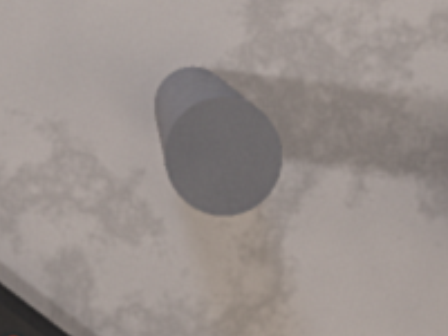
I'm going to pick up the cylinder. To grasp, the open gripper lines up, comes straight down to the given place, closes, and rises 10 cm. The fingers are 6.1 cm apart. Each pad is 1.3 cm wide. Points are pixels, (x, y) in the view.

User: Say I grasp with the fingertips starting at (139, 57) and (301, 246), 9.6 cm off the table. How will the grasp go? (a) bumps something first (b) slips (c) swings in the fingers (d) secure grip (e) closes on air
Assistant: d
